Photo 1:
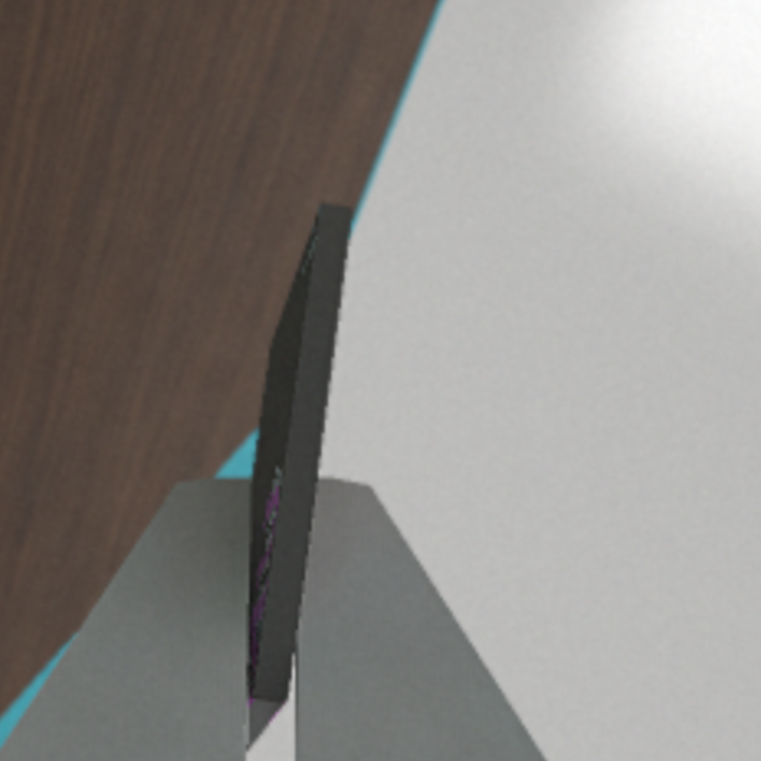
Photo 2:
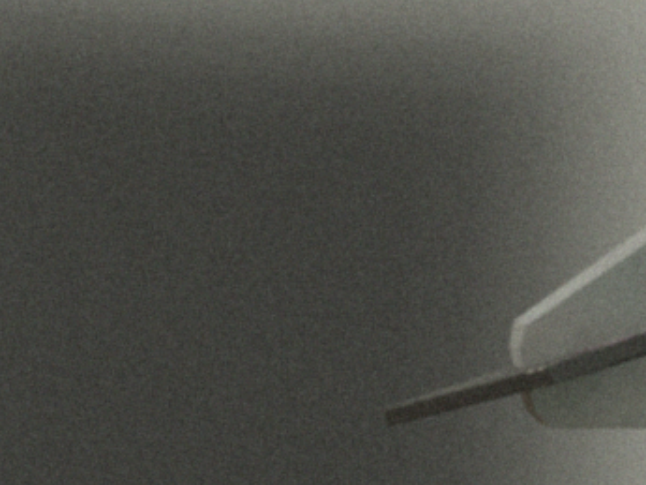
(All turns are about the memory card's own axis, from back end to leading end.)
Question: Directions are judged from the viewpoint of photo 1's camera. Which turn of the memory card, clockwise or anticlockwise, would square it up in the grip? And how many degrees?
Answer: 8° anticlockwise
